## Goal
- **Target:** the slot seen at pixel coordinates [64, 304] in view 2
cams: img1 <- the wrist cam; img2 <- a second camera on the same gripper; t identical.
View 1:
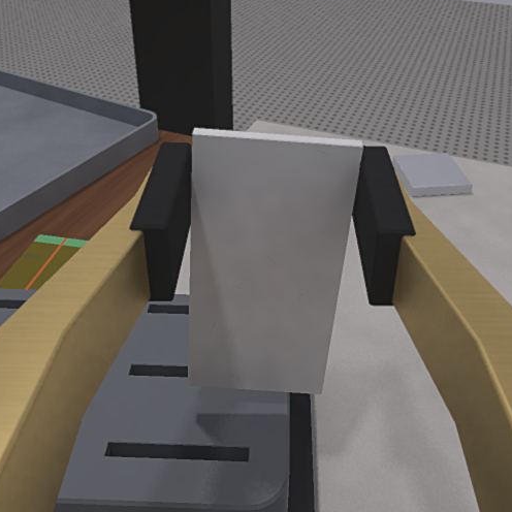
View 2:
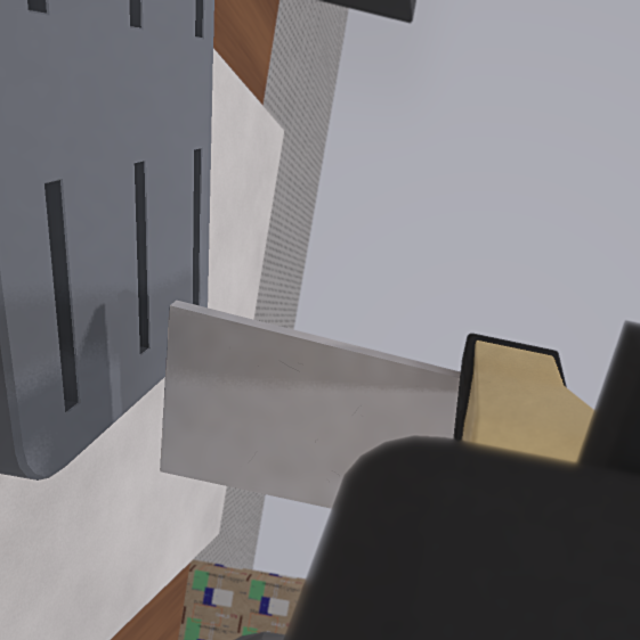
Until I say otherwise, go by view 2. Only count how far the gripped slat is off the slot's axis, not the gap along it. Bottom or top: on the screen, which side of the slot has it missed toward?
bottom

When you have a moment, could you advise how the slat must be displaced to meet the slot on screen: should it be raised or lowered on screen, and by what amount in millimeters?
Raised, 10.8 mm

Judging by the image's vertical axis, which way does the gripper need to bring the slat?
Up

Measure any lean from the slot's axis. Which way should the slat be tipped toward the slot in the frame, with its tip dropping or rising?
dropping

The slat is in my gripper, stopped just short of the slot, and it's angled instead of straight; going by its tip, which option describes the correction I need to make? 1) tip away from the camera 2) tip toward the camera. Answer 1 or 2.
1

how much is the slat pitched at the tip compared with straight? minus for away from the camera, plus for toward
+3°

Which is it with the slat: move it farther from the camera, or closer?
Move it closer to the camera, 20.0 mm.

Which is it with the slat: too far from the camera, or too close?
Too far from the camera, 20.0 mm.

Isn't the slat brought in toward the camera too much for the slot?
No
